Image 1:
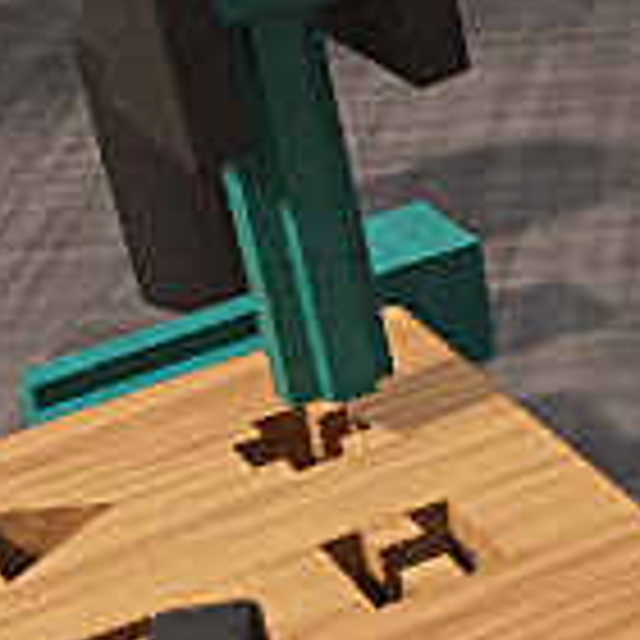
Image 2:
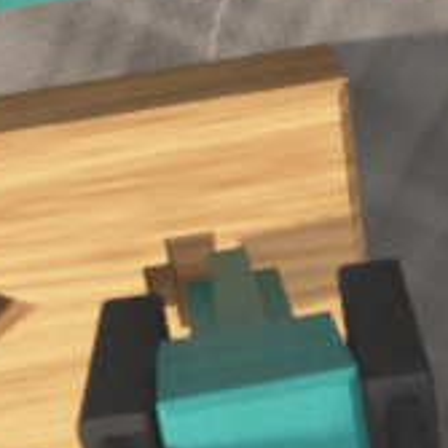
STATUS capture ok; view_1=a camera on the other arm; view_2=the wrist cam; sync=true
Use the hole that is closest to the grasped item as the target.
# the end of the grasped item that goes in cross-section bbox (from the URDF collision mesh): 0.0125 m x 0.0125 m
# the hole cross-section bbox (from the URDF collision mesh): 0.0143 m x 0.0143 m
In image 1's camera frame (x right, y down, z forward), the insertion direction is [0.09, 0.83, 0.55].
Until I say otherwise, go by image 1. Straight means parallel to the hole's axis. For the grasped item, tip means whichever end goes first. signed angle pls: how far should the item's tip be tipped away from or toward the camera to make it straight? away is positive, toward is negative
+11°
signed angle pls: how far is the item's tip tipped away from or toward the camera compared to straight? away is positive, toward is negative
-11°
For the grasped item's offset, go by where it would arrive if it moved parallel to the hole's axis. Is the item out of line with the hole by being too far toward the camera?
No
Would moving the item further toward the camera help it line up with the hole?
Yes
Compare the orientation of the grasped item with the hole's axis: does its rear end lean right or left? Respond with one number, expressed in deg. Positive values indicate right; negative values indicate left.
-3
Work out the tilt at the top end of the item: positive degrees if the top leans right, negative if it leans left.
-3°
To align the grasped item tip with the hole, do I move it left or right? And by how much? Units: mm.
left, 4.8 mm
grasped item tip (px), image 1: x=336, y=387
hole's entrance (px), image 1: x=300, y=437
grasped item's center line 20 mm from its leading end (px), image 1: x=297, y=215
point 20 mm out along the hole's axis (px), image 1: x=271, y=275
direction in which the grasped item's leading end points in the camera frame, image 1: [0.17, 0.90, 0.40]
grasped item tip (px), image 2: x=234, y=292
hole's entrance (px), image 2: x=196, y=280
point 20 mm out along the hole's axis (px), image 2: x=204, y=350
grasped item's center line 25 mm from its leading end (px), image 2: x=246, y=349
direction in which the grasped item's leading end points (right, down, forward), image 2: [-0.08, -0.27, 0.96]
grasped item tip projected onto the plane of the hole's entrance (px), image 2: x=232, y=277
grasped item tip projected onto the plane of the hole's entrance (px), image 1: x=342, y=424
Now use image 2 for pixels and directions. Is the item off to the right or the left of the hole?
It's off to the right.
